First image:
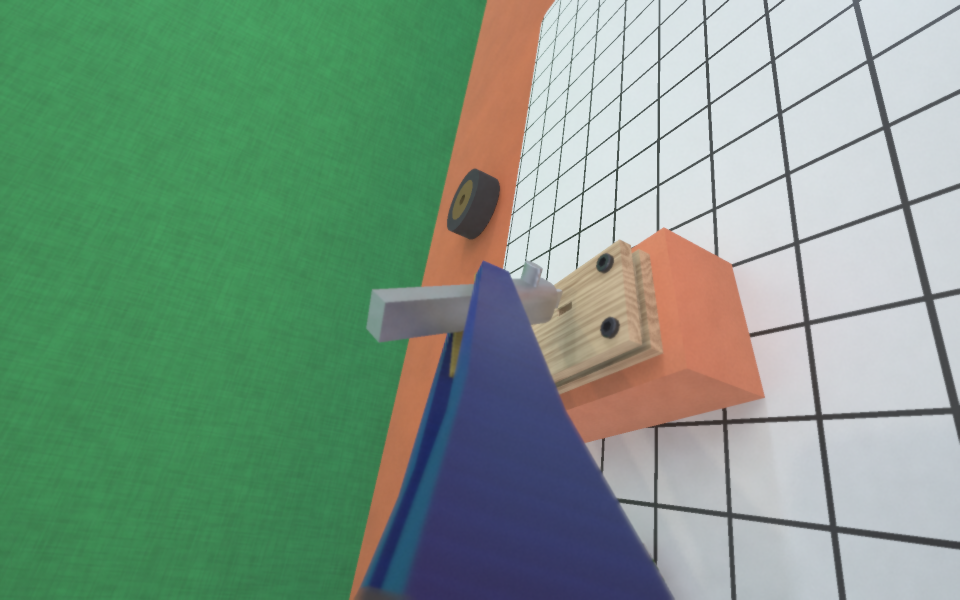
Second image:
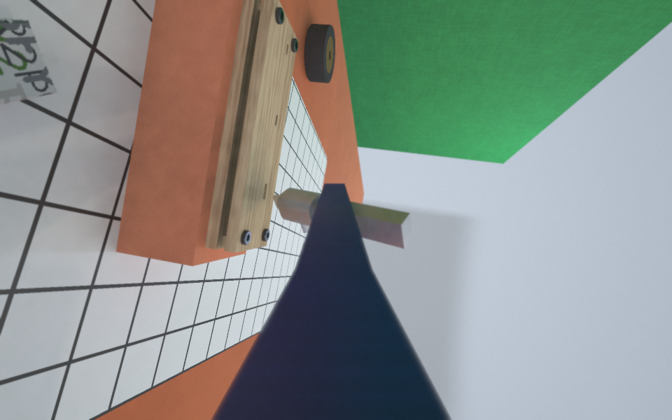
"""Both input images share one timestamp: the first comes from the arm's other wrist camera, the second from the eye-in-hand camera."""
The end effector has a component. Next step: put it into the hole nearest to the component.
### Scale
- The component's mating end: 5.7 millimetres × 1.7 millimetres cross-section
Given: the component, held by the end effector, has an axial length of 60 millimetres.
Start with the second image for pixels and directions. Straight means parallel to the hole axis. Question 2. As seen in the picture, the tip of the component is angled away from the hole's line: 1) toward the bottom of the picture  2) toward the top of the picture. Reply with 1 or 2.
2
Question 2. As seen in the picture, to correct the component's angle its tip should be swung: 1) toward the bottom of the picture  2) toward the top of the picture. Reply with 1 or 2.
1
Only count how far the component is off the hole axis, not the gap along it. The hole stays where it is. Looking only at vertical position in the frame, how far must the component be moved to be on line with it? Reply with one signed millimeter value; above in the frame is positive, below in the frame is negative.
+3.5 mm
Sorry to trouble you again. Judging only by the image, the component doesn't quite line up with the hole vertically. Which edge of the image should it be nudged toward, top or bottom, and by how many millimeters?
Top, 3.5 mm
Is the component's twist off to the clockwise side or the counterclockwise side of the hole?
counterclockwise
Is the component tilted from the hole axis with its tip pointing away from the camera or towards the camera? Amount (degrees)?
away, 26 deg
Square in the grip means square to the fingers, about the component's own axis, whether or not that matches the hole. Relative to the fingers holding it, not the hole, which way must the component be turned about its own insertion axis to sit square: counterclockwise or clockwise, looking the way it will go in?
Clockwise
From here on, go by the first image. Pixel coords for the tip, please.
(558, 298)
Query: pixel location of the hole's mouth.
(564, 308)
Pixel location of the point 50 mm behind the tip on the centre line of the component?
(415, 312)
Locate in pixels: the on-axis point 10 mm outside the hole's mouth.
(538, 298)
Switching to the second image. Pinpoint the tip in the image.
(275, 200)
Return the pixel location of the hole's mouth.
(265, 191)
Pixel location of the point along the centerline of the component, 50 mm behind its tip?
(378, 224)
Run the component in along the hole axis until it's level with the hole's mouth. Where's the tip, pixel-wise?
(264, 199)
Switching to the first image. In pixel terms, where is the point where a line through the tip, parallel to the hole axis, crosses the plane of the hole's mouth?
(571, 303)
